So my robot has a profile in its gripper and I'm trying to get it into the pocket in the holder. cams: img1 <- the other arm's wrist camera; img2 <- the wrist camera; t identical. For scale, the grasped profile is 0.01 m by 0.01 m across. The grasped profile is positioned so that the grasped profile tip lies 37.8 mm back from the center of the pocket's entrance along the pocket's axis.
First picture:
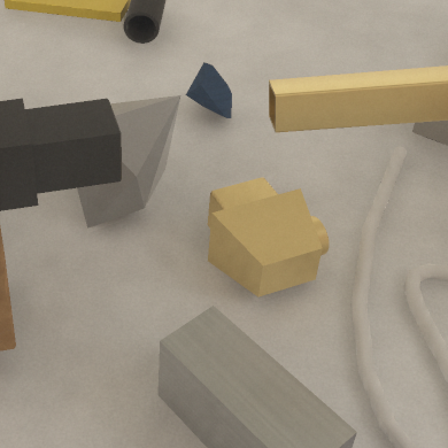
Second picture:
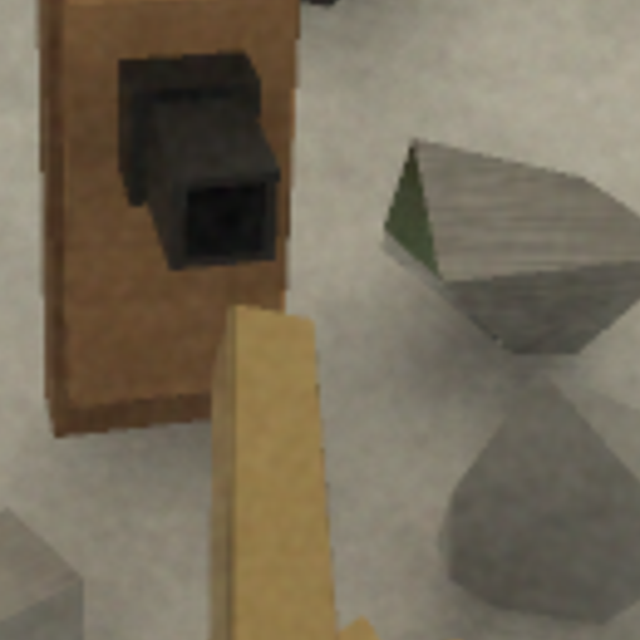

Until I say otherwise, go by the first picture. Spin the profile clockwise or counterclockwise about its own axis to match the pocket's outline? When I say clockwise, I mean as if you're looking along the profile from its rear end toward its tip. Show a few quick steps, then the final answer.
Across its tip, its midline runs from (272, 86) to (272, 124)
Matched to the pocket, that would run from (272, 88) to (271, 122)
So it's rolled about 12° clockwise
Answer: Counterclockwise

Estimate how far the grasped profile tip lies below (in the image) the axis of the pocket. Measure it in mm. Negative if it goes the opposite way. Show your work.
Tip at (272, 106), pocket at (115, 139)
Gap along the axis ≈ 37.8 mm
Pushed straight in, it lands at (118, 127)
Its miss has a component of 11.3 px toward the top of the picture
Scale that way ≈ 4.16 px/mm
Offset = 11.3 / 4.16 = 2.7 mm
Answer: -2.7

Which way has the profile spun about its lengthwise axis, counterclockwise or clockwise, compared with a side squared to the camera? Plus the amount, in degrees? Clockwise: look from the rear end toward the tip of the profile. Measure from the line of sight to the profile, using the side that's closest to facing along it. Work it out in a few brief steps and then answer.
Across its tip, its midline runs from (272, 86) to (272, 124)
Square to the camera, that would run from (270, 85) to (273, 126)
So it's rolled about 25° counterclockwise
Answer: Counterclockwise, 25 deg

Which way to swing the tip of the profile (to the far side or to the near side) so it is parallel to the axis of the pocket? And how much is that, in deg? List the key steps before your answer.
Tip at (272, 106)
30 mm back along its center line: (402, 96)
If it were straight, that would be at (389, 89)
The difference has a component of 14.6 px to the near side
At about 2.25 px/mm, that's 14.6 / 2.25 = 6.5 mm
Its rear end leans asin(6.5 / 30) = 13° that way, so its tip points to the far side
Answer: Near side, 13 deg

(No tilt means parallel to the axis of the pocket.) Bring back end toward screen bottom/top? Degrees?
Toward screen top, 4°

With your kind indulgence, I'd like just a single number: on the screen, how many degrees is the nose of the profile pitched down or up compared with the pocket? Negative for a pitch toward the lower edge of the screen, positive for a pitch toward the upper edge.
+4°

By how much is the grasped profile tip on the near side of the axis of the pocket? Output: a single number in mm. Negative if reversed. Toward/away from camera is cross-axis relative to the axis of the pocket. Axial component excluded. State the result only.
6.7
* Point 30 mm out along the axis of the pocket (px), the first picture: (233, 122)
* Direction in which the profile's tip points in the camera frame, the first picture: [-0.99, 0.07, 0.12]
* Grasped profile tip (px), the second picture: (263, 348)
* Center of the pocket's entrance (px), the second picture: (225, 221)
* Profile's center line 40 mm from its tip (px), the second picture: (269, 562)
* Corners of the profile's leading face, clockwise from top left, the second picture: (230, 303), (315, 319), (295, 392), (211, 376)
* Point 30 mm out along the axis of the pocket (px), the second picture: (276, 350)
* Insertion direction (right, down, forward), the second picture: [-0.25, -0.46, 0.85]
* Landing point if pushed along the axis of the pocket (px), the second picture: (199, 183)

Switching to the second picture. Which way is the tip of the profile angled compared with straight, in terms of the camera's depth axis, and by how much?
Away from the camera, 9°
